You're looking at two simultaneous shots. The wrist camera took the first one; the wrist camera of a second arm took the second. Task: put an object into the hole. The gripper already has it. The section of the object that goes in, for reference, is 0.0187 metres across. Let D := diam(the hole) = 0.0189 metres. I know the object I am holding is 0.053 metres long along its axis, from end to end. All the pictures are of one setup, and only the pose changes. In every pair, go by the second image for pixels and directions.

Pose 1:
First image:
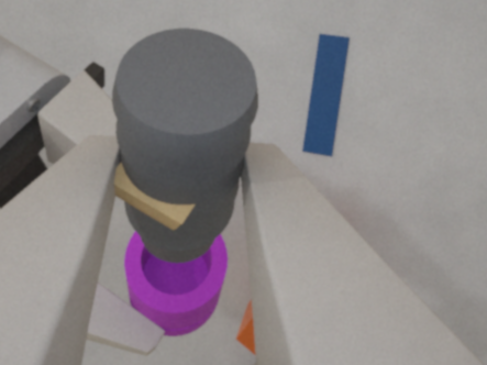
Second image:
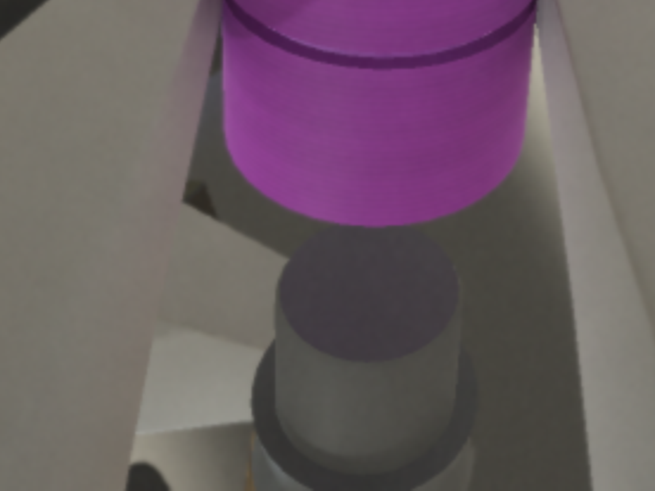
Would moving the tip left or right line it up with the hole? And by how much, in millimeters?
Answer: 0.0 mm
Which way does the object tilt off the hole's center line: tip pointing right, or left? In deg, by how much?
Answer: 0°
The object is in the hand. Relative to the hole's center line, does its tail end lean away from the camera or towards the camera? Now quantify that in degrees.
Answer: 0°
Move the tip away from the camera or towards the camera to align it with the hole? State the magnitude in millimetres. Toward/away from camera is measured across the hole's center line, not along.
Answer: 0.0 mm
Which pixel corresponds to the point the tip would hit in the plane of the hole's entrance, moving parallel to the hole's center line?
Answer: (376, 115)
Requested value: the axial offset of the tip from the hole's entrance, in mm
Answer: 20.4

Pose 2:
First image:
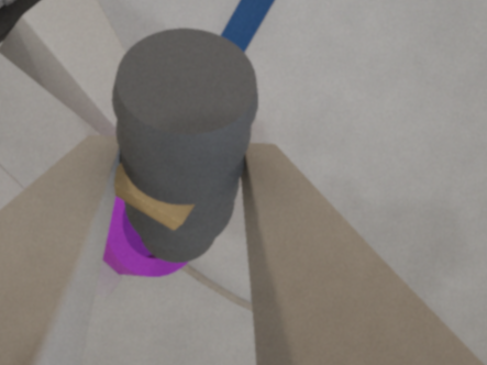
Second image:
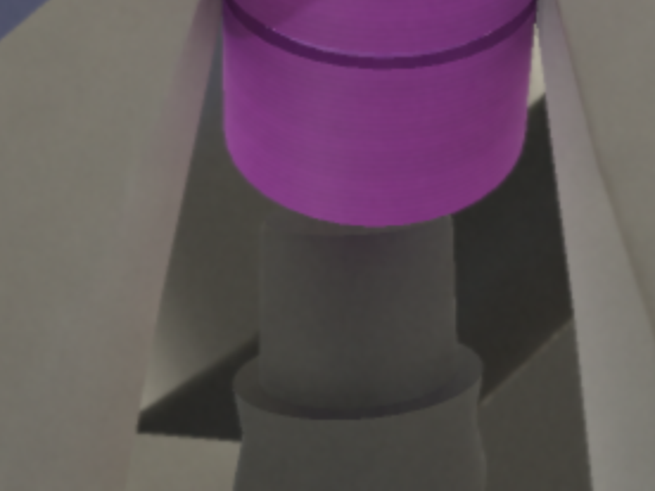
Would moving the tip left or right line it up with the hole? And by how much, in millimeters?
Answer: 1.5 mm right
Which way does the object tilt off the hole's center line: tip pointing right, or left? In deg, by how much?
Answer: 3° left
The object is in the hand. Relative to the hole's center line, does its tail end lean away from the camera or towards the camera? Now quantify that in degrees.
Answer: 32° towards
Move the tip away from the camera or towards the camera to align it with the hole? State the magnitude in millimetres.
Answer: 1.1 mm towards
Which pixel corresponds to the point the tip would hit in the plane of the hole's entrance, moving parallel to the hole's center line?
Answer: (359, 107)
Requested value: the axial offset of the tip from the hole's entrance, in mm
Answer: 12.6

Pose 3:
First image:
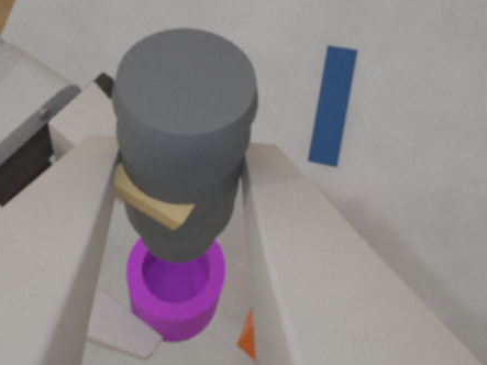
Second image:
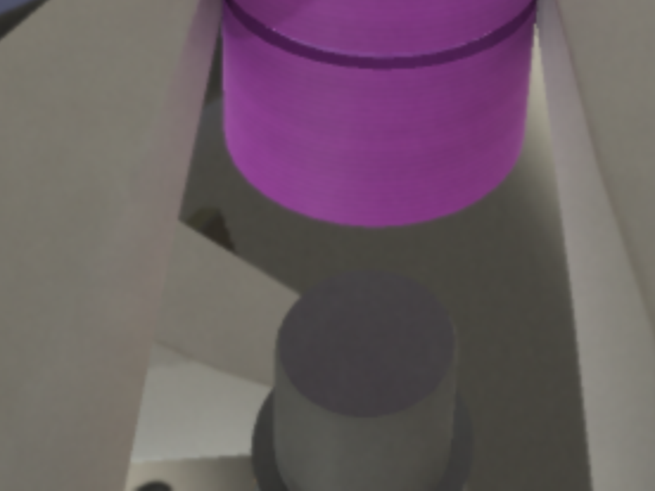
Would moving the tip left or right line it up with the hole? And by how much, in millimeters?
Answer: 0.0 mm
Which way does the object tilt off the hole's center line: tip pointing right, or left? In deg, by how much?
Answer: 0°
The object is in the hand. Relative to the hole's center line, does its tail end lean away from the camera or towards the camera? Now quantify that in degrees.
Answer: 0°
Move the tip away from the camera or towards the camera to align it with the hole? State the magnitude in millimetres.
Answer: 0.1 mm away
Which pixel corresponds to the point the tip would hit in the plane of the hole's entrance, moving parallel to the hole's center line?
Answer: (375, 116)
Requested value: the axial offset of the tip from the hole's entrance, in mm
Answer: 27.3
